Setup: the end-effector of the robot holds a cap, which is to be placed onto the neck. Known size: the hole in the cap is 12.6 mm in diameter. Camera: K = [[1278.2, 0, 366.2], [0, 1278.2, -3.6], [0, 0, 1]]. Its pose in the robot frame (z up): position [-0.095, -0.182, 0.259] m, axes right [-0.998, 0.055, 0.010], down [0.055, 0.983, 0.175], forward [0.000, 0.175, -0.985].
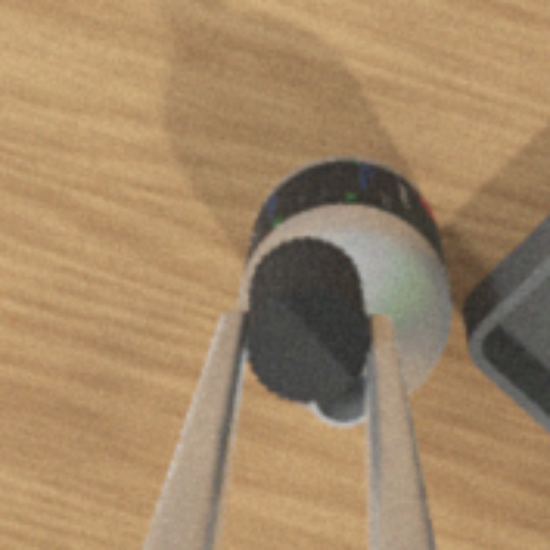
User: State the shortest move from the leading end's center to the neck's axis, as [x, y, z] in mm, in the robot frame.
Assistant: [-4.1, 24.2, 0.0]
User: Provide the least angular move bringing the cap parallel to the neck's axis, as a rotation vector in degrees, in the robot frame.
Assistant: [1, 3, 0]
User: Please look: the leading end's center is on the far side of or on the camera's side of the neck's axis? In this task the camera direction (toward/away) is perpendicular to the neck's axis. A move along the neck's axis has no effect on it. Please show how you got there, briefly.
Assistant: Leading end at x=305, y=289, neck at x=343, y=395
Gap along the axis ≈ 13.7 mm
Pushed straight on, it lands at x=309, y=254
Its miss has a component of 138.5 px towards the camera
Scale that way ≈ 5.87 px/mm
Offset = 138.5 / 5.87 = 23.6 mm
Answer: Camera's side
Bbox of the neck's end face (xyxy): [307, 361, 379, 428]
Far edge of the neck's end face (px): x=341, y=428
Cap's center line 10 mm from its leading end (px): x=307, y=319
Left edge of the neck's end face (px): x=307, y=393
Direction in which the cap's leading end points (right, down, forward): [-0.06, -0.19, 0.98]
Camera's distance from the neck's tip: 21.7 cm
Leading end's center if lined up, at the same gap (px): x=342, y=438
